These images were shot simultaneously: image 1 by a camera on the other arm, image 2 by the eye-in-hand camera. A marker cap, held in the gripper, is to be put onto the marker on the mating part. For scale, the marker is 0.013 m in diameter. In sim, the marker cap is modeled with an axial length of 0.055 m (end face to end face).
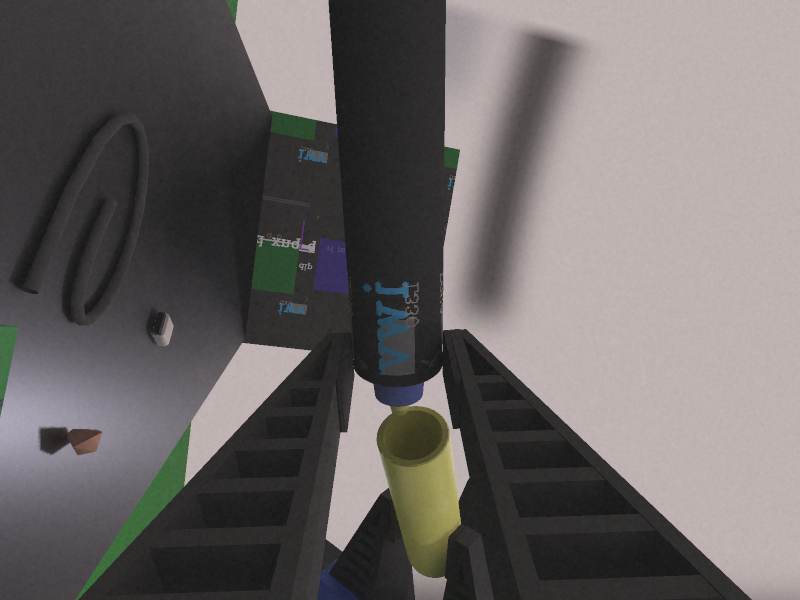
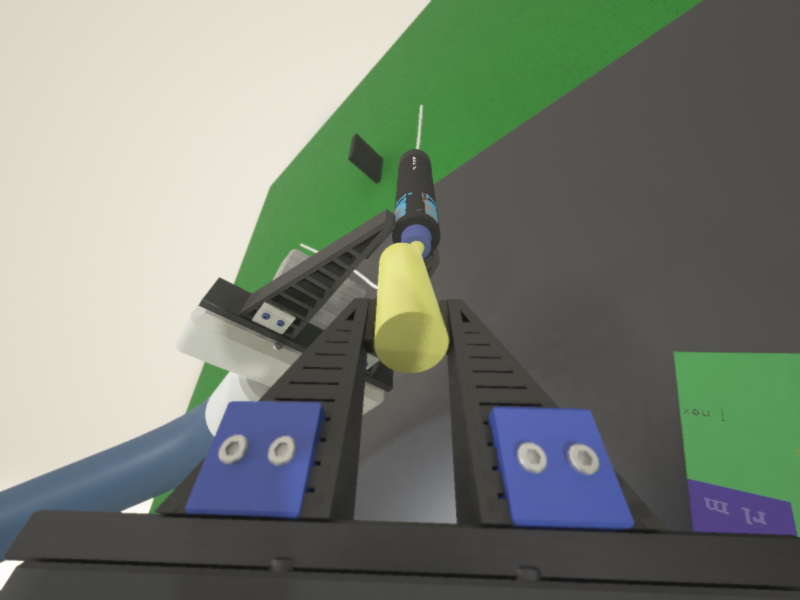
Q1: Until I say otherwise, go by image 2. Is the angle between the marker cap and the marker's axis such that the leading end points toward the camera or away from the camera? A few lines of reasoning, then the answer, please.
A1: Leading end at [401, 263]
50 mm back along its center line: [410, 332]
If it were straight, that would be at [396, 369]
The difference has a component of 31.7 px toward the camera
At about 2.35 px/mm, that's 31.7 / 2.35 = 13.5 mm
Its back end leans asin(13.5 / 50) = 16° that way, so its leading end points away from the camera
So: away
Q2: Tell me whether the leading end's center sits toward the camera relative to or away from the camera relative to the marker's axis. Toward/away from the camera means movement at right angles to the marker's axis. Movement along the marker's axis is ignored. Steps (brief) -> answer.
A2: Image 2: leading end at [401, 263], marker at [416, 255]
Image 1: leading end at [412, 433], marker at [399, 410]
Let g be the gap along the axis, d the offset away from image 2's camera, and s the offset to the right in image 2
s ≈ -6.1 mm
In image 2 it looks 3.3 mm out along the axis: 0.56 g + 0.83 d + 0.04 s = 3.3
In image 1 it looks 5.4 mm out along the axis: 0.82 g + 0.43 d - 0.37 s = 5.4
Solving: g = 2.5 mm, d = 2.6 mm
So: away
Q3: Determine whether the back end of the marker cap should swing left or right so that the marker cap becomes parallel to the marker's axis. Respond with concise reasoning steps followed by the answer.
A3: Leading end at [401, 263]
50 mm back along its center line: [410, 332]
If it were straight, that would be at [396, 369]
The difference has a component of 13.3 px right
At about 3.79 px/mm, that's 13.3 / 3.79 = 3.5 mm
Its back end leans asin(3.5 / 50) = 4° that way, so its leading end points left
So: left
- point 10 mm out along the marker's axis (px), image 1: [400, 443]
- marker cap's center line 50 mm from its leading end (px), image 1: [433, 539]
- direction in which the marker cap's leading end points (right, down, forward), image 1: [-0.14, -0.80, -0.59]
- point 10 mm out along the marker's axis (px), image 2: [416, 270]
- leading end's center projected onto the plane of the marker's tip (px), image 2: [401, 260]
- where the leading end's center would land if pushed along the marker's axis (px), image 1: [412, 425]
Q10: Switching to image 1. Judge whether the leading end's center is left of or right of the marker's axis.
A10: right
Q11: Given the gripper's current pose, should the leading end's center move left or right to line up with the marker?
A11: left
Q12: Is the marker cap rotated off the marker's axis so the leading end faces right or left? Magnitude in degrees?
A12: left, 7 deg
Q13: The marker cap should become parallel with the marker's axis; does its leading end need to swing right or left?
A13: right
